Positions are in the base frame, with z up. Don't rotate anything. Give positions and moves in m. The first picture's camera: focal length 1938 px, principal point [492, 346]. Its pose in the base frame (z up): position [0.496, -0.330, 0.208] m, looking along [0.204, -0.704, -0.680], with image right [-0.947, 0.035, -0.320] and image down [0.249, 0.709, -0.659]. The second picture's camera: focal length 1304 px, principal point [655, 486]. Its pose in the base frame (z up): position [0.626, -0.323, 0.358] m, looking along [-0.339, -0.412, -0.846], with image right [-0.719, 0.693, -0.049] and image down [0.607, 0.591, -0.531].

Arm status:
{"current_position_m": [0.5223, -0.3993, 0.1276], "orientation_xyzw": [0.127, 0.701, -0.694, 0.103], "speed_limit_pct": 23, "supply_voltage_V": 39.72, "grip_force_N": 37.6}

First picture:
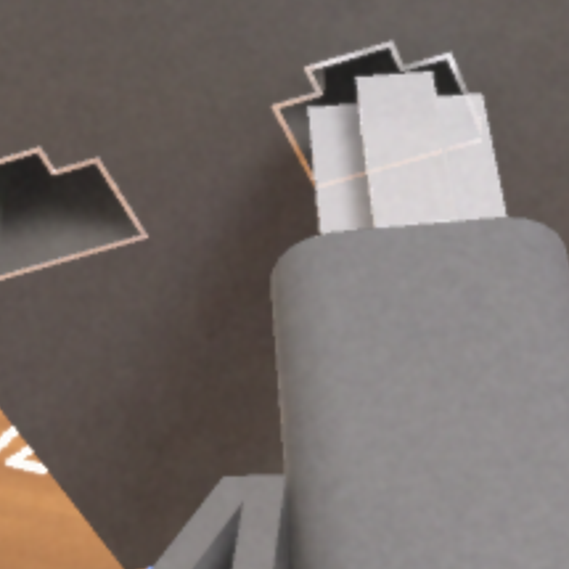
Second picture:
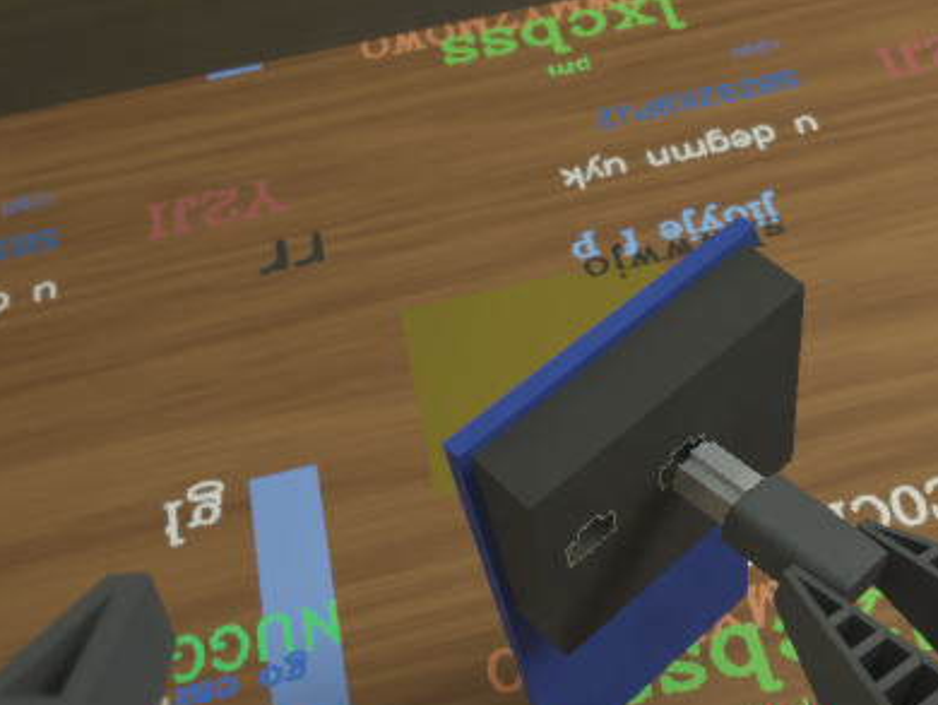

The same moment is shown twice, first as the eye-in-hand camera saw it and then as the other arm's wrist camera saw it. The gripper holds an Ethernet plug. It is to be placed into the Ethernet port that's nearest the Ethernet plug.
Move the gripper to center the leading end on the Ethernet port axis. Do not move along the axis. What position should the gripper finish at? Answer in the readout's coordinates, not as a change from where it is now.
[0.5234, -0.3993, 0.1278]
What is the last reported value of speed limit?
23%
